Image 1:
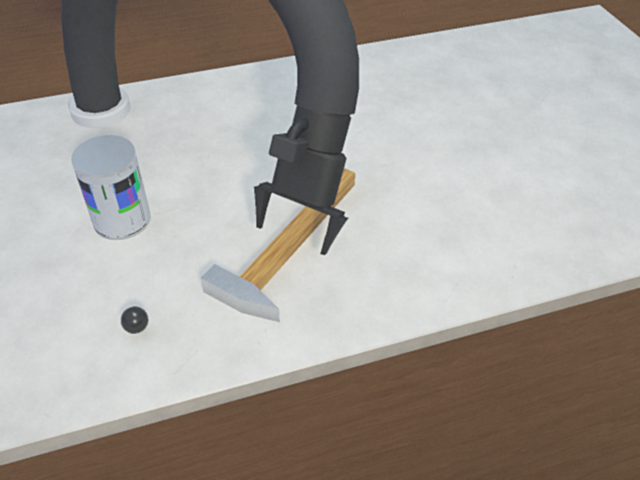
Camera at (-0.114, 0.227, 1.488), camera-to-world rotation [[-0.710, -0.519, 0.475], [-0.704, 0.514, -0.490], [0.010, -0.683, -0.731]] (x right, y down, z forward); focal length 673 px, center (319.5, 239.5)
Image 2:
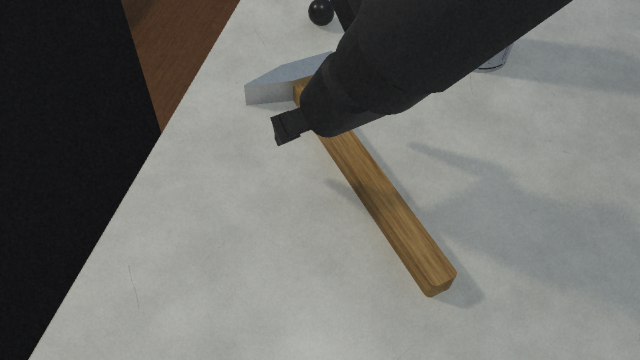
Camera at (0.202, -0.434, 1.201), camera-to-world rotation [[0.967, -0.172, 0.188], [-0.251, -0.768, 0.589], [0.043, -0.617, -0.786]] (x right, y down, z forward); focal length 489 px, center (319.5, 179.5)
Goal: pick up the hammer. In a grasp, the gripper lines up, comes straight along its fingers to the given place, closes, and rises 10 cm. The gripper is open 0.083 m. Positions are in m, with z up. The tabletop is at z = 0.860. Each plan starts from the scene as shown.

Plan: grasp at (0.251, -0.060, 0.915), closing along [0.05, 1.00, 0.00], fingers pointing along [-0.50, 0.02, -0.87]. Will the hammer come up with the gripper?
No

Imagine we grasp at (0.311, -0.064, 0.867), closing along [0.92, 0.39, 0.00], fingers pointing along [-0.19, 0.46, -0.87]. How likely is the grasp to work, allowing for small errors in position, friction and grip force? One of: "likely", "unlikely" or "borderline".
likely

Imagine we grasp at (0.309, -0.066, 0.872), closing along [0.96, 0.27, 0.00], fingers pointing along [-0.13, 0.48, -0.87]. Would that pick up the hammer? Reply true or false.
true
